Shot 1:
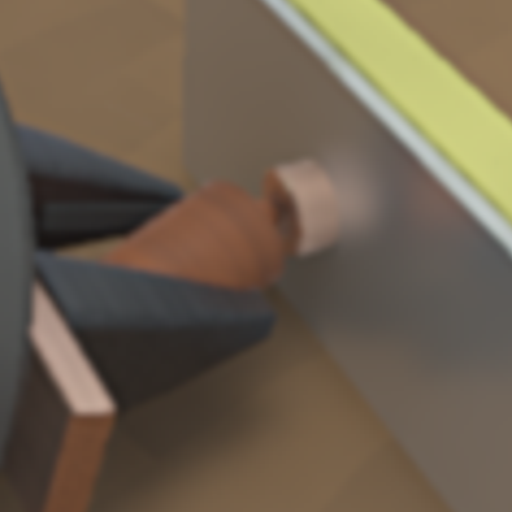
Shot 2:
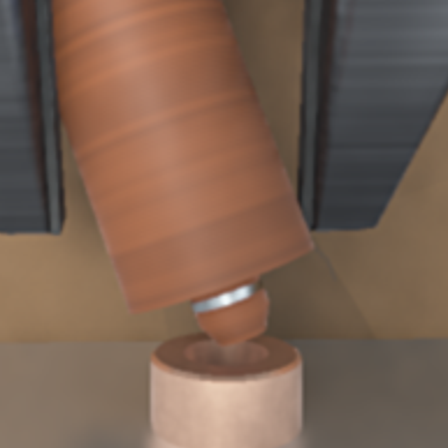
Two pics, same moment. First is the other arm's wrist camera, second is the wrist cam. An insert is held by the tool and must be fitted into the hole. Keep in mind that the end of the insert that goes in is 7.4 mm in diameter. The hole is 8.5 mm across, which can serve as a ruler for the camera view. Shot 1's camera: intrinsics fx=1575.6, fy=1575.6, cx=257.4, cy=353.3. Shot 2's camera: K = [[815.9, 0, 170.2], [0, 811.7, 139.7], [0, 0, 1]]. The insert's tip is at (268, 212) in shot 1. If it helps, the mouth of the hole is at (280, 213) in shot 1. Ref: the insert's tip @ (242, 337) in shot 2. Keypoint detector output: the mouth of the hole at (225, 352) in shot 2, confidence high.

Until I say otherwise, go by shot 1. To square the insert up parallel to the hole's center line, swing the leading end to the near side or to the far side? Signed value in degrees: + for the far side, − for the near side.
-10
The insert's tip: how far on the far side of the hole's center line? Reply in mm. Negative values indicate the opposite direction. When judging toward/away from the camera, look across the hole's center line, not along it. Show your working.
Shot 1: leading end at (268, 212), hole at (280, 213)
Shot 2: leading end at (242, 337), hole at (225, 352)
Let g be the gap along the axis, d the offset away from shot 1's camera, and s the offset downward in shot 1
s ≈ -0.7 mm
In shot 1 it looks 1.9 mm out along the axis: 0.92 g + 0.39 d = 1.9
In shot 2 it looks 1.7 mm across the axis (right is positive): 0.74 d - 0.68 s = 1.7
Solving: g = 1.4 mm, d = 1.7 mm
Final answer: 1.7
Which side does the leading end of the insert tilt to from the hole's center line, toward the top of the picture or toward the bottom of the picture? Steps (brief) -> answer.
Leading end at (268, 212)
10 mm back along its center line: (226, 242)
If it were straight, that would be at (214, 225)
The difference has a component of 19.3 px toward the bottom of the picture
At about 6.04 px/mm, that's 19.3 / 6.04 = 3.2 mm
Its rear end leans asin(3.2 / 10) = 19° that way, so its leading end points toward the top of the picture
Final answer: Up
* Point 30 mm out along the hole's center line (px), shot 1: (114, 256)
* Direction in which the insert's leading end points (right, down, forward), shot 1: [0.70, -0.55, 0.45]
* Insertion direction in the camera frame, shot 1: [0.90, -0.26, 0.35]
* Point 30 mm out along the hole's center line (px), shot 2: (222, 51)
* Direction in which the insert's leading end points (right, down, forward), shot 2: [0.34, 0.94, -0.10]
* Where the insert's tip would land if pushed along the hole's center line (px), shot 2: (242, 350)
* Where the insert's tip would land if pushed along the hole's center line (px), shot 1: (275, 210)
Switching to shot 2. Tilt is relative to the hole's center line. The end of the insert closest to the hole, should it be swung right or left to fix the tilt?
It should be swung left.
